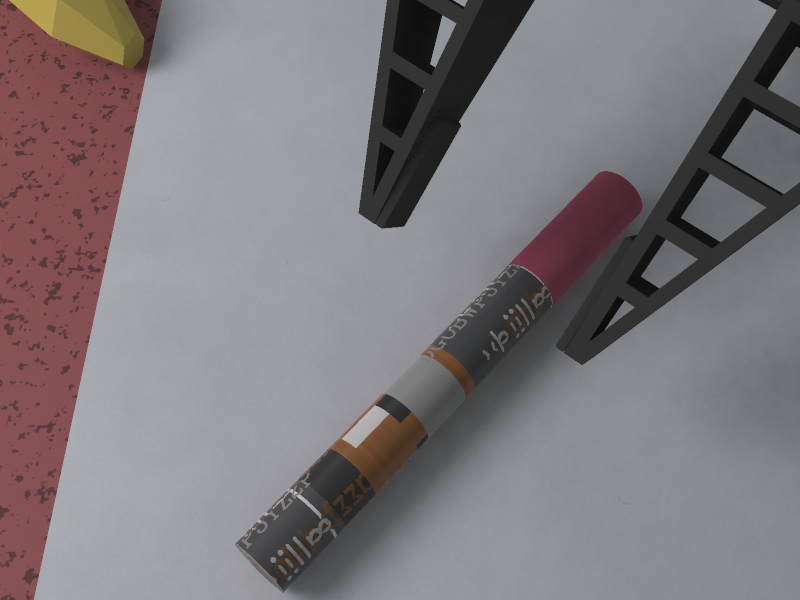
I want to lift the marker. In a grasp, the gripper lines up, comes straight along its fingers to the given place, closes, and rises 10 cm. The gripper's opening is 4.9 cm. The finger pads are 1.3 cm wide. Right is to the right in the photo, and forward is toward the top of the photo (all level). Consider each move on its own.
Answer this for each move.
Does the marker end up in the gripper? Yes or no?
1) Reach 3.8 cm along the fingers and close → Yes
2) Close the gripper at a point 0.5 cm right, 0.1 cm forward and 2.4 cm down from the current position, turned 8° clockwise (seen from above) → Yes
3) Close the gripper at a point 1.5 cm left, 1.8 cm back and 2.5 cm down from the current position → Yes
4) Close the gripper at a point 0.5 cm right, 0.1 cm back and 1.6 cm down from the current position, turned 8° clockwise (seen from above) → No
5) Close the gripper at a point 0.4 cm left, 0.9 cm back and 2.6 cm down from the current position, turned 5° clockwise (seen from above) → Yes
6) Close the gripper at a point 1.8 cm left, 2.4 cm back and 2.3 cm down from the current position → Yes
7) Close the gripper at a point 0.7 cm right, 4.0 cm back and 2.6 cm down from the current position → No
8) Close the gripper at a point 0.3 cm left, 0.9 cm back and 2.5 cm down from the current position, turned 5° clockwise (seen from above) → Yes
